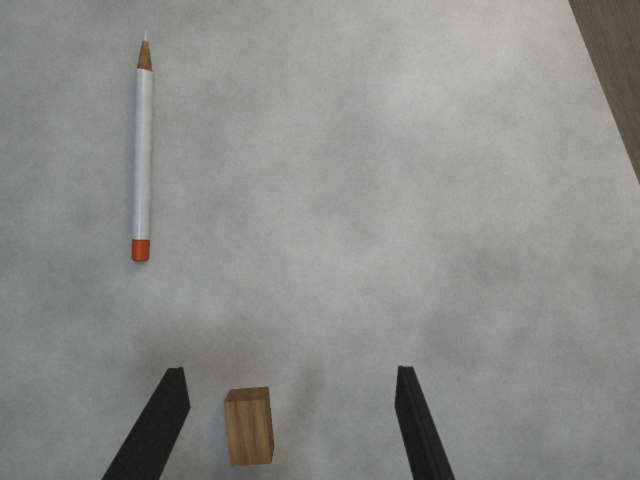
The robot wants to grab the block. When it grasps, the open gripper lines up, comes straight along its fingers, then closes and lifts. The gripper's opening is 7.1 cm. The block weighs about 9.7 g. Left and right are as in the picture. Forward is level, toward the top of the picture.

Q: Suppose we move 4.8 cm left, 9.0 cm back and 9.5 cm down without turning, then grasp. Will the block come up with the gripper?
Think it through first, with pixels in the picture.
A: Open fingertips: [177, 440] and [285, 439]
Their height above the table: 0.5 cm
Way in: clear.
The fingers overlap it by 1.2 cm from their tips.
Width at the pads: 2.7 cm
Once gripped, the pads press on it head-on.
Weight: about 9.7 g
Center of mass: [250, 425]
The pads can hold that.
Answer: Yes.

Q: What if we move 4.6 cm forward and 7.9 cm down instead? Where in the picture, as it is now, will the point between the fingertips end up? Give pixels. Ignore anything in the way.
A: [302, 234]

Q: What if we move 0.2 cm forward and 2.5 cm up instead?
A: [283, 430]

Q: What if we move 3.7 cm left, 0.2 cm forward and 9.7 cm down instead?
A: [246, 301]

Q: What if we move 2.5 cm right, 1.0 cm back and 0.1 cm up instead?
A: [365, 416]

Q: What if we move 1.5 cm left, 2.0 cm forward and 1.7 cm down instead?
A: [257, 312]

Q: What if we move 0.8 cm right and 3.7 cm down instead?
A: [316, 342]

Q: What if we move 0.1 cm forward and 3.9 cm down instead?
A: [298, 338]
